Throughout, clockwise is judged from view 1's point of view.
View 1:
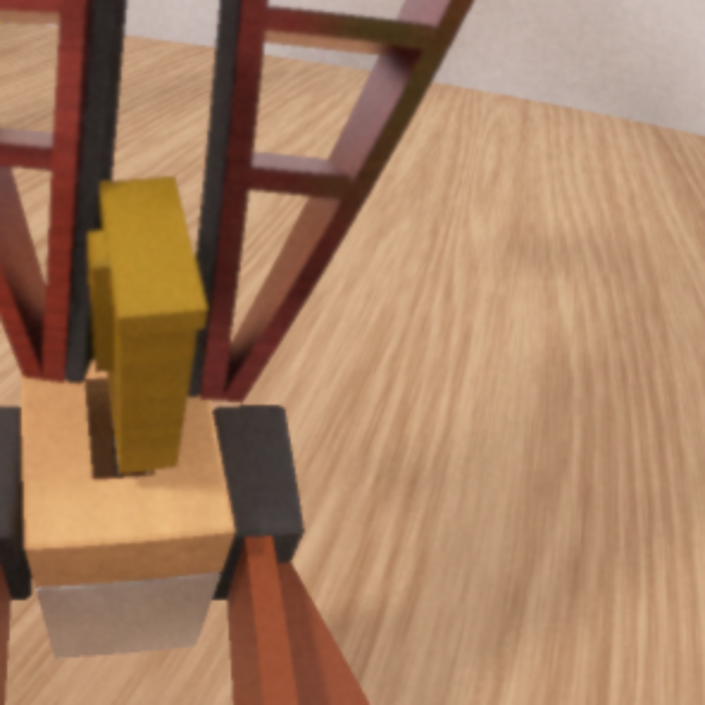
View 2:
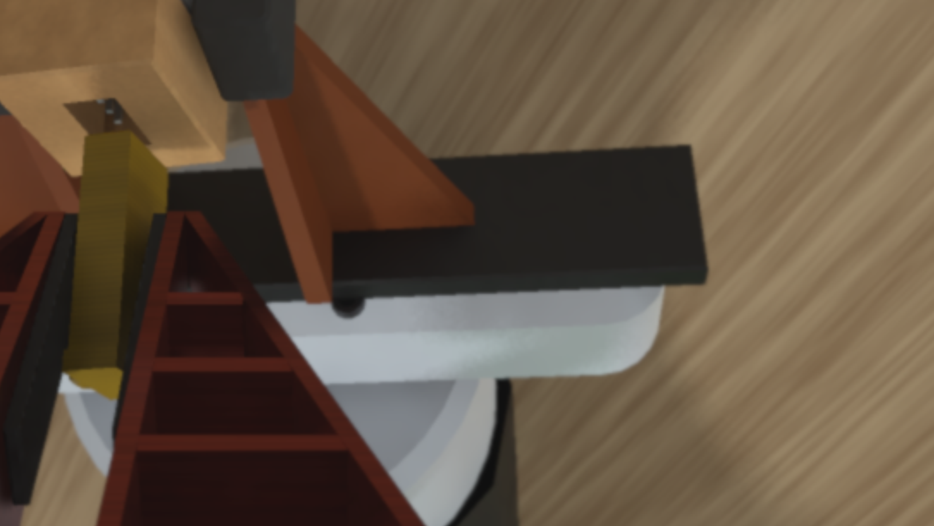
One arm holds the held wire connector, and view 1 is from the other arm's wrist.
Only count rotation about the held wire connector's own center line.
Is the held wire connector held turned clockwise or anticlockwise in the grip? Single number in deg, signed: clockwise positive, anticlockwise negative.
-14.8
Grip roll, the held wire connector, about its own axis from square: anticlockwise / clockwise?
Anticlockwise
